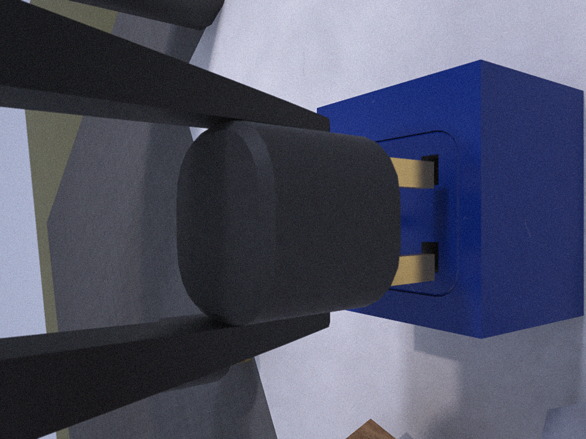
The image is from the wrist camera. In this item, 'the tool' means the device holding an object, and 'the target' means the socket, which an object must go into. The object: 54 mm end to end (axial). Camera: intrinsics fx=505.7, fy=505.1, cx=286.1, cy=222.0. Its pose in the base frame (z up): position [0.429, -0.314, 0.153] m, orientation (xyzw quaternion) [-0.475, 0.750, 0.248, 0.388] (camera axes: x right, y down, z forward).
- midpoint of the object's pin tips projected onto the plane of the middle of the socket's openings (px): (412, 221)
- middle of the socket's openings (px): (401, 214)
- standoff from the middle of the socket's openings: 0.53 cm

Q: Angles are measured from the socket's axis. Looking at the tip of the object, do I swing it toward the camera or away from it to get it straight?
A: Toward

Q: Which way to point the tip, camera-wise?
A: Toward the camera.
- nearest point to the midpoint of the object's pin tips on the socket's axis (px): (387, 214)
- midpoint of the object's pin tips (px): (398, 221)

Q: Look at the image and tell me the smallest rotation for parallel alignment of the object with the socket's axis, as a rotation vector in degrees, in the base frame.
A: [-1, 1, 0]

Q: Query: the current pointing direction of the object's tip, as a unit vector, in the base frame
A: [0.02, 0.02, -1.00]

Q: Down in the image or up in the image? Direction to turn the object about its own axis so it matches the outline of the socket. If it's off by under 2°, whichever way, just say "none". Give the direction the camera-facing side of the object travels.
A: none

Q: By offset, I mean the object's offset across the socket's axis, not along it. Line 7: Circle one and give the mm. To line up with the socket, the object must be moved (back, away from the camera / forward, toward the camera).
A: Back, away from the camera, 3.8 mm

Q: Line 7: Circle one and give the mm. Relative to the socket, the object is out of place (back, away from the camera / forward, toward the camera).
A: Forward, toward the camera, 3.8 mm

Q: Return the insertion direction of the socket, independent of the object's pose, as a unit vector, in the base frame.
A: [0.00, 0.00, -1.00]
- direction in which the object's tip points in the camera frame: [0.80, -0.01, 0.60]
